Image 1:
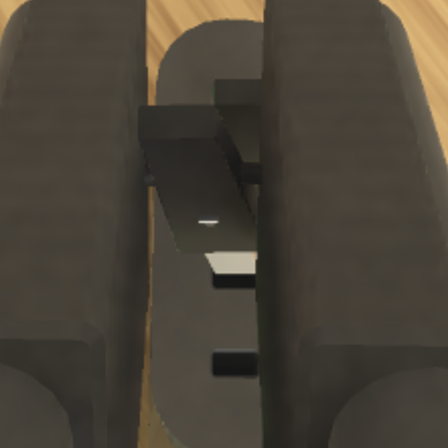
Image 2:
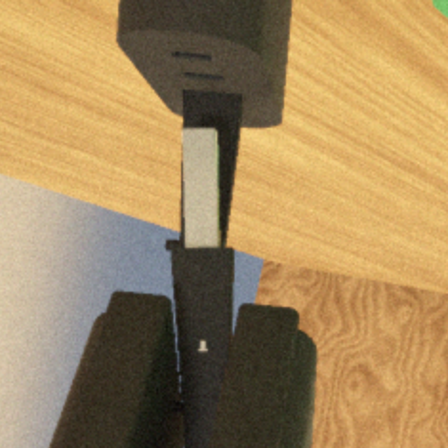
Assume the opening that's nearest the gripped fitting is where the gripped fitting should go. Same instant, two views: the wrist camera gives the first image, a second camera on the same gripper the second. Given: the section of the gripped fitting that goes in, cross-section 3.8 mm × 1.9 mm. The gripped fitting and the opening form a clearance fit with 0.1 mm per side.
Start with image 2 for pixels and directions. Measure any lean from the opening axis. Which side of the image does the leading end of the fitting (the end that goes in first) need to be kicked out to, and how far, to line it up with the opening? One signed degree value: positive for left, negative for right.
-5.8°
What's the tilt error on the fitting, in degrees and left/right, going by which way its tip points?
5.8° left
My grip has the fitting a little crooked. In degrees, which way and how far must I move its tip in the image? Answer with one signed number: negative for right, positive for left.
-5.8°
